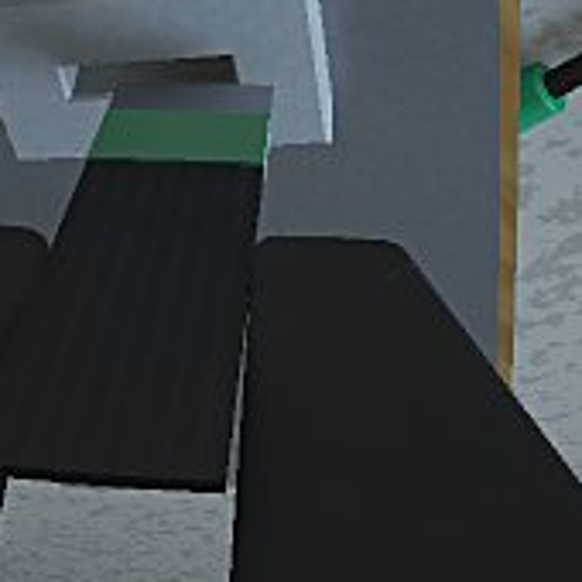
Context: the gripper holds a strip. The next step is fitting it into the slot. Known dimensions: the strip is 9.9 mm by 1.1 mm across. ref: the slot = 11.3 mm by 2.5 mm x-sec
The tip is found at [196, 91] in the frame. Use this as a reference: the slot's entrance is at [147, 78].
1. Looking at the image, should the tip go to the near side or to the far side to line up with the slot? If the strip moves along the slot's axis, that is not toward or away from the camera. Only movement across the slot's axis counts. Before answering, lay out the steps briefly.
Tip at [196, 91], slot at [147, 78]
Gap along the axis ≈ 1.7 mm
Pushed straight in, it lands at [198, 73]
Its miss has a component of 13.9 px to the near side
Scale that way ≈ 11.71 px/mm
Offset = 13.9 / 11.71 = 1.2 mm
Answer: far side
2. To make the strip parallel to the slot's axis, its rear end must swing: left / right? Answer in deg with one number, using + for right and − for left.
+4
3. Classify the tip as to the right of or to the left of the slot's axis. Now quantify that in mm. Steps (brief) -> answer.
Tip at [196, 91], slot at [147, 78]
Gap along the axis ≈ 1.7 mm
Pushed straight in, it lands at [198, 73]
Its miss has a component of 49.5 px right
Scale that way ≈ 15.37 px/mm
Offset = 49.5 / 15.37 = 3.2 mm
Answer: 3.2 mm right
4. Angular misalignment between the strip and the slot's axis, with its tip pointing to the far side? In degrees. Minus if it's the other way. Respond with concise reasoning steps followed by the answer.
If it were straight, the strip would be seen about 41° from end-on
It's seen about 26° from end-on
Its rear end leans 41 - 26 = 15° to the near side, so its tip points to the far side
Answer: +15
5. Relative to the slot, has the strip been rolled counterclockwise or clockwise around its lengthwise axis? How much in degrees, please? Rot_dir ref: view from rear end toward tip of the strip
7° clockwise
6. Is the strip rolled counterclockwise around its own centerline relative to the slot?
no
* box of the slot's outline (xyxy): [61, 57, 235, 98]
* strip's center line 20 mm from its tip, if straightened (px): [159, 346]
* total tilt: 15°
